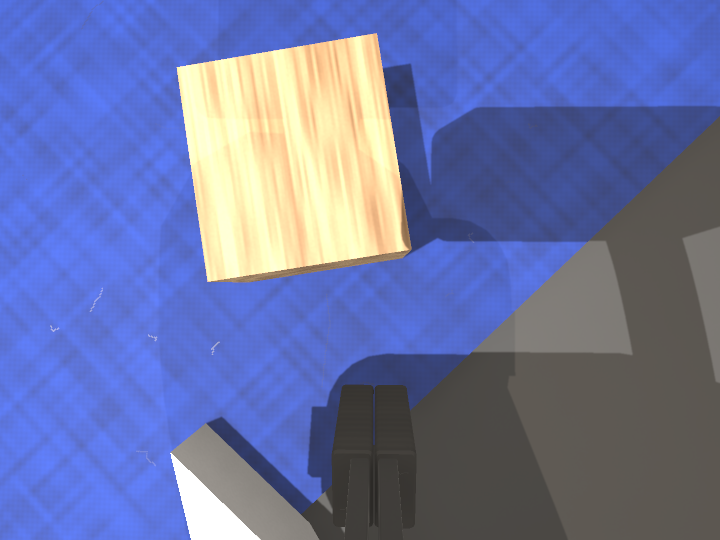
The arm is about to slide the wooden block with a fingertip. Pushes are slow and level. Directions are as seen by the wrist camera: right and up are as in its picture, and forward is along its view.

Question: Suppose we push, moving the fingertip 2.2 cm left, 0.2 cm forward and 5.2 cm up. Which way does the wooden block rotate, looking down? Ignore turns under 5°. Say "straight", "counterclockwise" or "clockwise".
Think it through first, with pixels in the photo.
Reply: The push goes from [374, 415] to [293, 223].
In the photo, it goes mostly up.
The center of mass is at [304, 175].
The push's line passes left of the center of mass.
Pushing up, left of the center of mass, turns it clockwise.
Answer: clockwise

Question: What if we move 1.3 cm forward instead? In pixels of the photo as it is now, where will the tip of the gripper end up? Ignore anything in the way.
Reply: [372, 401]

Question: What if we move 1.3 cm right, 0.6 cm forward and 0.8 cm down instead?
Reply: [419, 439]

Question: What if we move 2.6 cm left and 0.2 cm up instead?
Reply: [277, 409]
